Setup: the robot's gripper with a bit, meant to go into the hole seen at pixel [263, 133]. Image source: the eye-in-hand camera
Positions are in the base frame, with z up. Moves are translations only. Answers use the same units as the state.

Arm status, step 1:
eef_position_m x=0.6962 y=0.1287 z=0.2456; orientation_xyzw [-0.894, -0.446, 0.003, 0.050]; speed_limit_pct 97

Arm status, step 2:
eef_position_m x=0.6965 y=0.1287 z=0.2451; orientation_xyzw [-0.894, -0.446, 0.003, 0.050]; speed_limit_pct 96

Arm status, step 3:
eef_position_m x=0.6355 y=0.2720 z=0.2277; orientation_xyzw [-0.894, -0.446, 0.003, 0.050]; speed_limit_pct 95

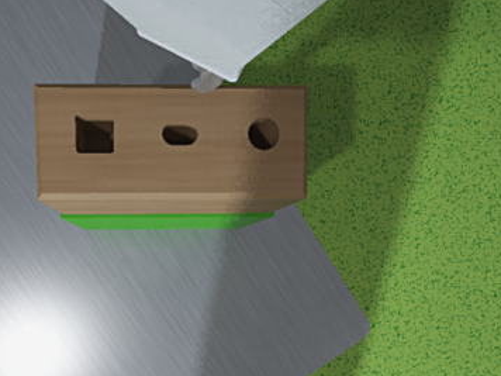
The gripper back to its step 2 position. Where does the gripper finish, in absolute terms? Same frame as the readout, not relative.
x=0.6965 y=0.1287 z=0.2451
